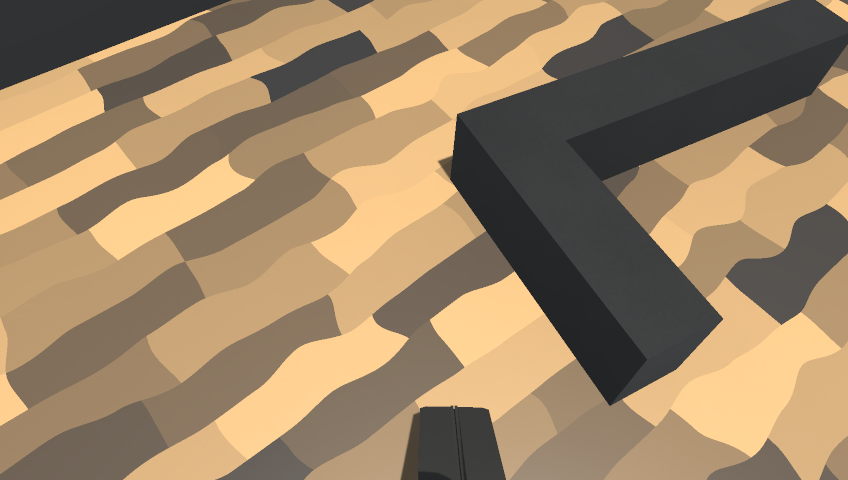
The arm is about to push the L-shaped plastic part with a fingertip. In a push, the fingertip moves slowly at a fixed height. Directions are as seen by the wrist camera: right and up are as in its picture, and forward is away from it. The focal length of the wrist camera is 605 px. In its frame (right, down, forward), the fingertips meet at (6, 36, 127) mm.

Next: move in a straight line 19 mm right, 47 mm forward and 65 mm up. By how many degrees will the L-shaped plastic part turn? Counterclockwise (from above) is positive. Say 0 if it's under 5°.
-15

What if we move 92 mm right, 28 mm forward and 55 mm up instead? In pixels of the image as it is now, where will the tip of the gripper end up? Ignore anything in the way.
(809, 166)

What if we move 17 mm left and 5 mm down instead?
(373, 438)

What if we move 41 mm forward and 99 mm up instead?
(446, 12)

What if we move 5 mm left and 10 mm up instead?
(430, 366)
